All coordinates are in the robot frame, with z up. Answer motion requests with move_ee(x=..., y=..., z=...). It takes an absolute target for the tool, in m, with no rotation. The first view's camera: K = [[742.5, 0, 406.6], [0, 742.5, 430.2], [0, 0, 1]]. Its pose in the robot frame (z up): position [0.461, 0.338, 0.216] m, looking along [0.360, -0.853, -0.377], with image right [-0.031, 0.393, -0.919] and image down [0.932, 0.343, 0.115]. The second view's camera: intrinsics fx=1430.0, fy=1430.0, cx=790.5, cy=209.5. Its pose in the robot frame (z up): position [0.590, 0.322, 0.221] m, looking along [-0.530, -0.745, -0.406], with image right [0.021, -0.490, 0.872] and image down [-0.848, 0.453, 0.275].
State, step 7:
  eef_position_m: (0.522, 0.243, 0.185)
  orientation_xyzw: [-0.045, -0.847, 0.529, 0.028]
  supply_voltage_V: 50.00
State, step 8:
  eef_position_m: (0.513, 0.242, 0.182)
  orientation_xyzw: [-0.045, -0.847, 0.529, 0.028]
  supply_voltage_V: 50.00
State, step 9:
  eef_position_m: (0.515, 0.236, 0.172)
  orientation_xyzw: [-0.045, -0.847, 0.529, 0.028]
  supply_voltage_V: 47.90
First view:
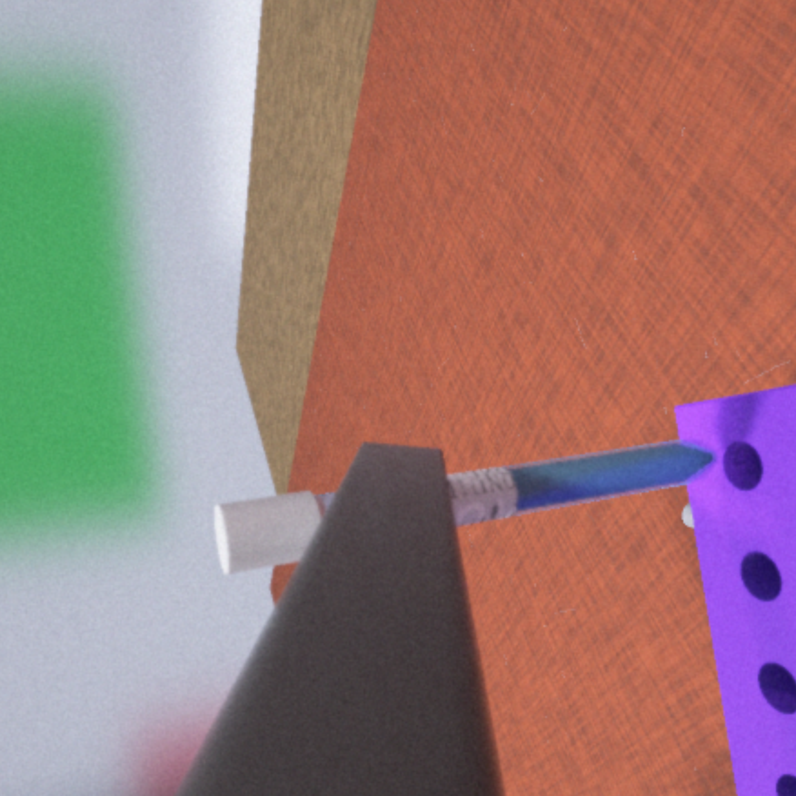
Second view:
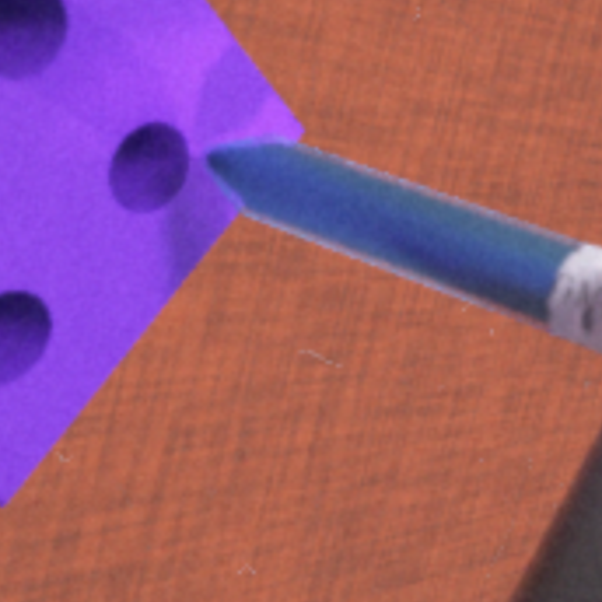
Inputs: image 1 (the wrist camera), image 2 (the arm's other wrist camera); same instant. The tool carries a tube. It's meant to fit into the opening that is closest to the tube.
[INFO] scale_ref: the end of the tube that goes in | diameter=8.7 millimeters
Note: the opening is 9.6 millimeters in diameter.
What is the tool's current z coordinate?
0.172

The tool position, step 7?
(0.522, 0.243, 0.185)

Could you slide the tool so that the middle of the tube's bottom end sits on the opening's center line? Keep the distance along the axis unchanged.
move_ee(x=0.515, y=0.241, z=0.172)

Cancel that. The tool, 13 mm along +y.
move_ee(x=0.515, y=0.249, z=0.172)
